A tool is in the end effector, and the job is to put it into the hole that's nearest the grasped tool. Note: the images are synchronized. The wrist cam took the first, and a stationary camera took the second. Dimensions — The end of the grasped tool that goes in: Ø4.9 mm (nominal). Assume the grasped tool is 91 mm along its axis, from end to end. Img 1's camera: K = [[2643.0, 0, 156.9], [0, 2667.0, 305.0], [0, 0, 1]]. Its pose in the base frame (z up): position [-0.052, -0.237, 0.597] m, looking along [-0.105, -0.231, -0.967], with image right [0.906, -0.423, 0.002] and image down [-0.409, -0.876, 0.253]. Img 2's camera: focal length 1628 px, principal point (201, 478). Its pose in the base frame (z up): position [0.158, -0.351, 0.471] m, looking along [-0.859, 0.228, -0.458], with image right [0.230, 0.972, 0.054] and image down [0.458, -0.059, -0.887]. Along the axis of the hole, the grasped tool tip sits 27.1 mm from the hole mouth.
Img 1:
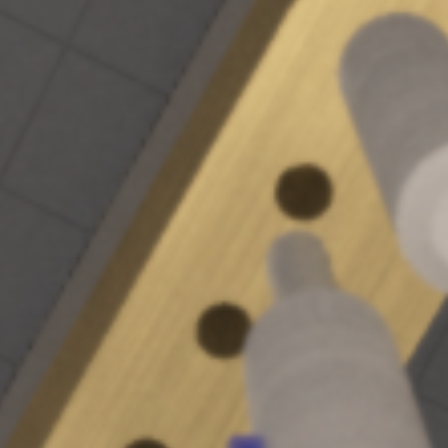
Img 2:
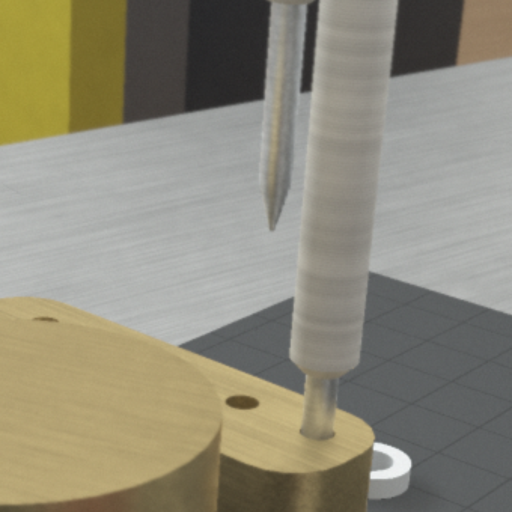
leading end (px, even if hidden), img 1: (292, 239)
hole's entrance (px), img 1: (304, 192)
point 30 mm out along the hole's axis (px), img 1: (325, 274)
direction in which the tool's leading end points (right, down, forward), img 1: [0.00, -0.25, 0.97]
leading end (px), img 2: (271, 230)
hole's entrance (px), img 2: (242, 402)
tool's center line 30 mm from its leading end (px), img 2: (287, 23)
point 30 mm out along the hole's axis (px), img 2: (255, 214)
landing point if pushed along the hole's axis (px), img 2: (258, 397)
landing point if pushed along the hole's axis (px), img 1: (276, 168)

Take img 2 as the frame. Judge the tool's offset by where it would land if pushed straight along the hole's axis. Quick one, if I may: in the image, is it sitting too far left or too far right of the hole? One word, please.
right

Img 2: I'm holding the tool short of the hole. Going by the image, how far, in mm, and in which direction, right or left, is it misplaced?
2.5 mm, right

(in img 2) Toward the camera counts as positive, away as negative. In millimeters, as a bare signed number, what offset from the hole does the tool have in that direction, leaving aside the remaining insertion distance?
-2.1

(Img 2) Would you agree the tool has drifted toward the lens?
No

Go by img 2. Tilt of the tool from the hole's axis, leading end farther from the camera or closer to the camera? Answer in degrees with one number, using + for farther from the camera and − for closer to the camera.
0

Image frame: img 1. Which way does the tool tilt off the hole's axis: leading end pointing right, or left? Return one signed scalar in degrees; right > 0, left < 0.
0
